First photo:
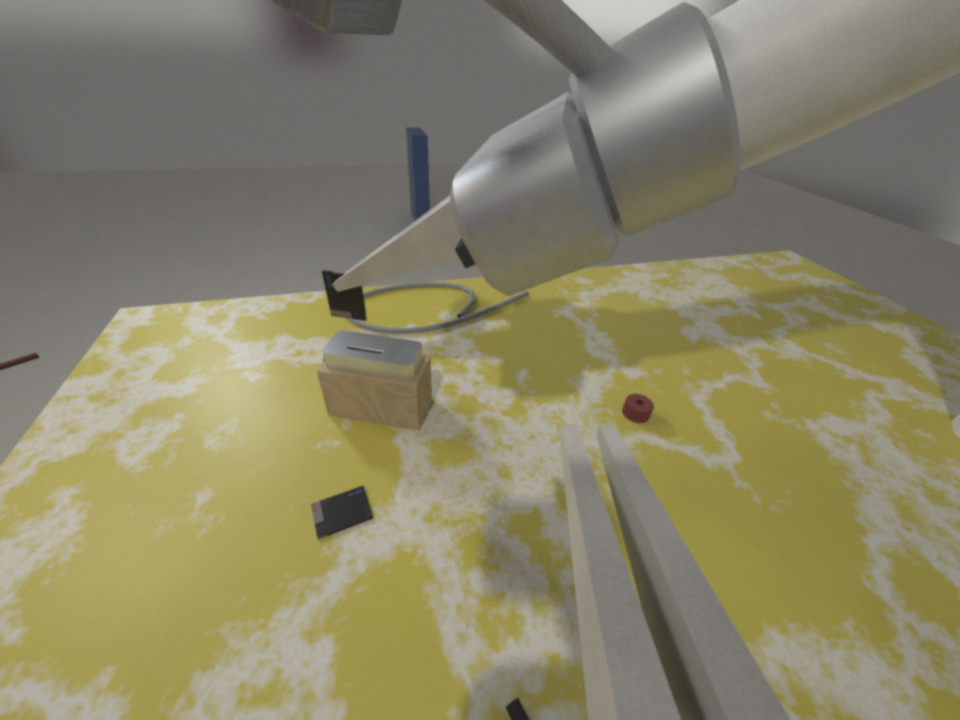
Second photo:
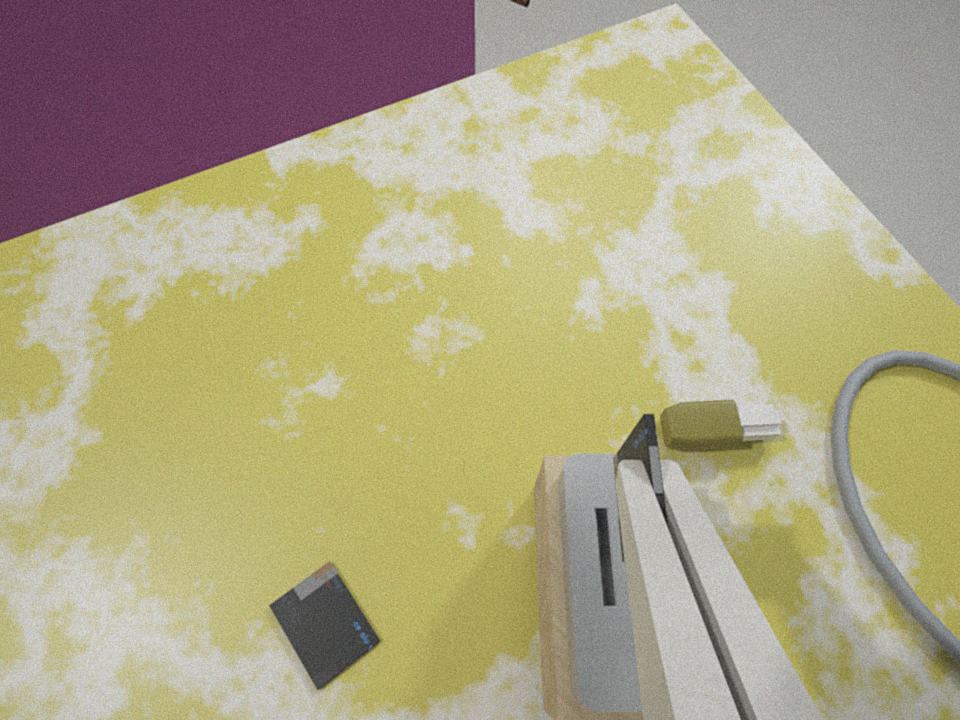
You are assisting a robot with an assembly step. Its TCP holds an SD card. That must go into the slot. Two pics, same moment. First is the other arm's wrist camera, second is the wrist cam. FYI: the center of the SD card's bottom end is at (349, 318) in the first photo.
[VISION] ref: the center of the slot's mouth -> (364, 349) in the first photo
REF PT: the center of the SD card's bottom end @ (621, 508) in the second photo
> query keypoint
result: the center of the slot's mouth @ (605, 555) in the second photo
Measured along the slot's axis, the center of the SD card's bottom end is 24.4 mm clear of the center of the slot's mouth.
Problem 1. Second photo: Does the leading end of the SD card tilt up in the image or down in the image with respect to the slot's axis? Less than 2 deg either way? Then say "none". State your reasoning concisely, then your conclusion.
Leading end at (621, 508)
30 mm back along its center line: (653, 476)
If it were straight, that would be at (653, 476)
The difference has a component of 0.0 px up in the image
At about 5.2 px/mm, that's 0.0 / 5.2 = 0.0 mm
Its back end leans asin(0.0 / 30) = 0° that way
So: none
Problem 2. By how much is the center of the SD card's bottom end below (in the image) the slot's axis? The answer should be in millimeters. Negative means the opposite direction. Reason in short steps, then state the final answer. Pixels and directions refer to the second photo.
Leading end at (621, 508), slot at (605, 555)
Gap along the axis ≈ 24.4 mm
Pushed straight in, it lands at (603, 527)
Its miss has a component of 28.2 px up in the image
Scale that way ≈ 3.87 px/mm
Offset = 28.2 / 3.87 = 7.3 mm
So: -7.3
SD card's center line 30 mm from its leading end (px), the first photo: (341, 275)
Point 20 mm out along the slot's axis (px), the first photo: (360, 325)
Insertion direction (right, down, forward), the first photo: [-0.05, 0.78, 0.62]
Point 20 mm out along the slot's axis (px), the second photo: (620, 543)
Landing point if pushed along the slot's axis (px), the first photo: (354, 348)
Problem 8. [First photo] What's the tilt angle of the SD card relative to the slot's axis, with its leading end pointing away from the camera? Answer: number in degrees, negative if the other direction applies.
0
